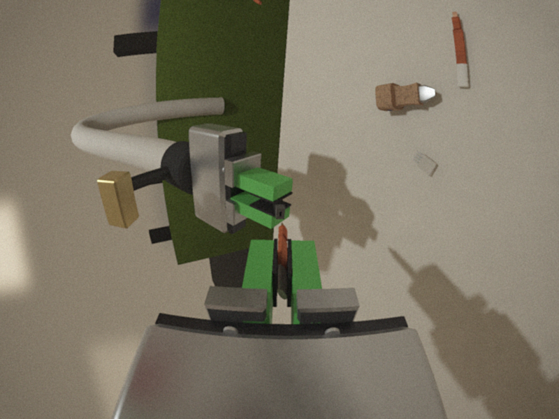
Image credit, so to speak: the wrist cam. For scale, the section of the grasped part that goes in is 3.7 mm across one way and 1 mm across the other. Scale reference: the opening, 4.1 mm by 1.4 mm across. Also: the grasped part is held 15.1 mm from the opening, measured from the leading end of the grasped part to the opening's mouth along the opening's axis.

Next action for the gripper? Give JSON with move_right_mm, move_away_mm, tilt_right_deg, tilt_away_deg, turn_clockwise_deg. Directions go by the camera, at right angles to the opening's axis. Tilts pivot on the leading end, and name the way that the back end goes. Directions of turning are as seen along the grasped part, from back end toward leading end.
{"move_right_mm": 0.2, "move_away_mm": 1.0, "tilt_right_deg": 8, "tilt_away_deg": 2, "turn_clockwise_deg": 28}

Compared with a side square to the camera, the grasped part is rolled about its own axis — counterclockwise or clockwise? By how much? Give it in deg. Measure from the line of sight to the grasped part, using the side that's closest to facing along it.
Can't tell exactly from this view: probably between 16° counterclockwise and 68° counterclockwise. I'd look again from closer, or from another side.

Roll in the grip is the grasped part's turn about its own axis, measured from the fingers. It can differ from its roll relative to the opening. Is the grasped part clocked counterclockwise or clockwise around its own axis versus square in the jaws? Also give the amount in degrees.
Hard to tell from this view: probably between 13° clockwise and 39° counterclockwise. A closer look or another angle would help.

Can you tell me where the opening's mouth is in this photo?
(280, 214)

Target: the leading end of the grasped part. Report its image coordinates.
(282, 224)

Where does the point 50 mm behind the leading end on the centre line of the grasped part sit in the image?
(282, 280)

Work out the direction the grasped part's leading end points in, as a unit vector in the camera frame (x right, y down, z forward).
[0.02, -0.49, 0.87]

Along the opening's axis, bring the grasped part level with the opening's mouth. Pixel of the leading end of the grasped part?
(280, 213)

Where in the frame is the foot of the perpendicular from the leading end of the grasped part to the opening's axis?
(283, 225)
